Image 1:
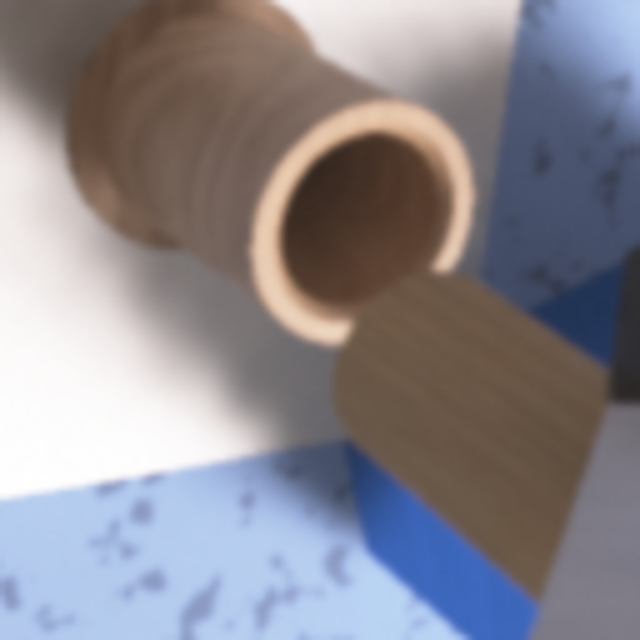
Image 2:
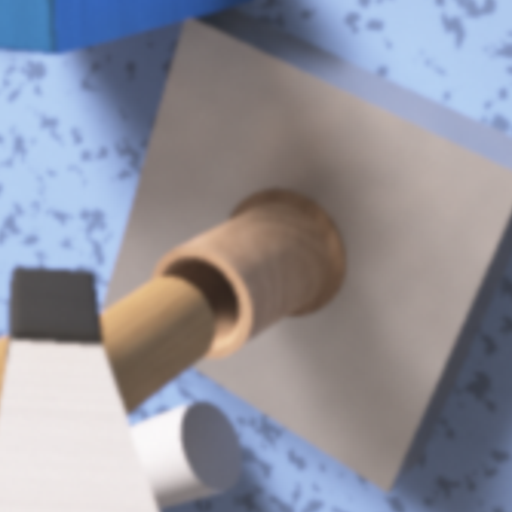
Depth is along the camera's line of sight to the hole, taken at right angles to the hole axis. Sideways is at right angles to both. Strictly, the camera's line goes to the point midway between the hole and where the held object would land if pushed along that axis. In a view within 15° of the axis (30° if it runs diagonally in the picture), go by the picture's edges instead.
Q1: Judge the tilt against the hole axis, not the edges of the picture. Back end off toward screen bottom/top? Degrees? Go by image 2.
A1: Toward screen bottom, 3°

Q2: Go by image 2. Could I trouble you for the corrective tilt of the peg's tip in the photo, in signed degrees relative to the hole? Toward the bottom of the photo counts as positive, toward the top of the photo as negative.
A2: +3°

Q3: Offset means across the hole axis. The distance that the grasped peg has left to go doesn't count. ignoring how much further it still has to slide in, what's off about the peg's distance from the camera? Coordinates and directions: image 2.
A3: it's too close

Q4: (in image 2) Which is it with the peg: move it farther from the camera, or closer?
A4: Move it farther from the camera, 5.3 mm.

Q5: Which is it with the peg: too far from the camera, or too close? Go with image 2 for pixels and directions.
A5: Too close to the camera, 5.3 mm.
